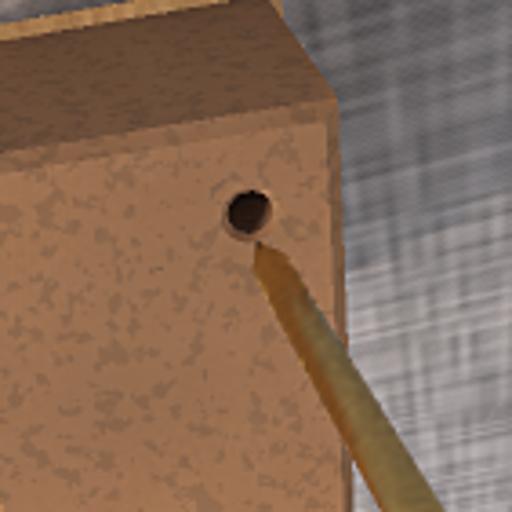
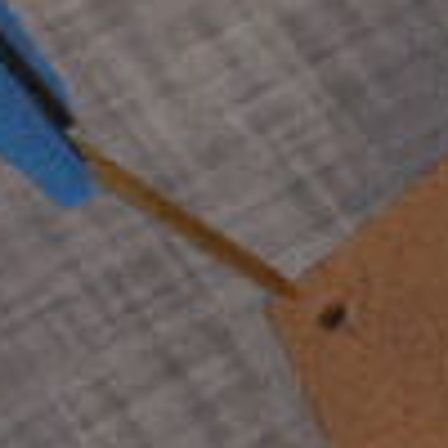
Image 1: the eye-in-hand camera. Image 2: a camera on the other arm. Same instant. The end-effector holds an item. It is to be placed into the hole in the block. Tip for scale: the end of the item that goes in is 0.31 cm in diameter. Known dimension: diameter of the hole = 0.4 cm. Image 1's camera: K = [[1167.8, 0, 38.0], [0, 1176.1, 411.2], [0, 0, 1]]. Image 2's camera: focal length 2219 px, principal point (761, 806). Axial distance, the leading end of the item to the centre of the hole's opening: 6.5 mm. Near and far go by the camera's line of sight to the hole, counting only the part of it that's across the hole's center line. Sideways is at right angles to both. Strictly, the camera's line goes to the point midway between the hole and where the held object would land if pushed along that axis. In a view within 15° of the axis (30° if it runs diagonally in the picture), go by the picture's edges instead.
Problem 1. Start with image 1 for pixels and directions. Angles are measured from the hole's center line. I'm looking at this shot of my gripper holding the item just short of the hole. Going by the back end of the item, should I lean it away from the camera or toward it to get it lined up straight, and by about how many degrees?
Toward the camera, 2°

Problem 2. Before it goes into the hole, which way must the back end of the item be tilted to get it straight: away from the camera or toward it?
The back end must be tilted 2° toward the camera.

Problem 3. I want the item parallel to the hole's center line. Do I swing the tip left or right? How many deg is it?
4 degrees right
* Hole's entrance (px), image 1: (250, 214)
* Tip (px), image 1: (258, 244)
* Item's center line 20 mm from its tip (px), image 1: (325, 361)
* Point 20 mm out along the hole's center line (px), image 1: (289, 317)
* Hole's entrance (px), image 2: (328, 313)
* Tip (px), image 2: (298, 298)
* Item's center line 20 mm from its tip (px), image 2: (192, 229)
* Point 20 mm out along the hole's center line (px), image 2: (229, 259)
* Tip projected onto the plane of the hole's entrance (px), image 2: (329, 315)
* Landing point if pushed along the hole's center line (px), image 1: (247, 214)

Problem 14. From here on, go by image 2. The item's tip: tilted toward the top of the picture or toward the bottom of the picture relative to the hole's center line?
Down

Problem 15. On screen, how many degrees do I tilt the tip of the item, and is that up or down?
3°, up
